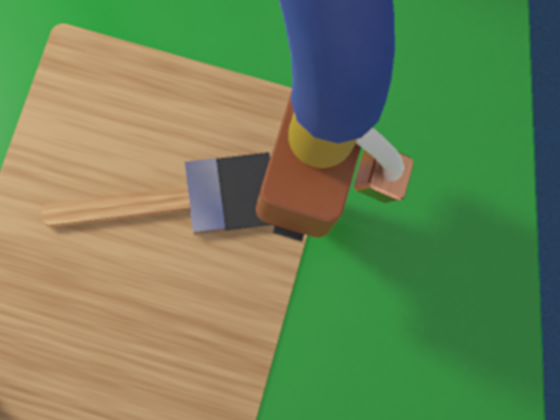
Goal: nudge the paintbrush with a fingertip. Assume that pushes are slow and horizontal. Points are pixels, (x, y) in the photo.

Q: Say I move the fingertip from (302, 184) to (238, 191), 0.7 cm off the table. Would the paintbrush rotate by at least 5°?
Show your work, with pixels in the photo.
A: In the photo, it goes mostly left.
The center of mass is at (189, 198).
The push's line passes through the center of mass.
Pushing left, through the center of mass, slides it with almost no turn.
Answer: No.
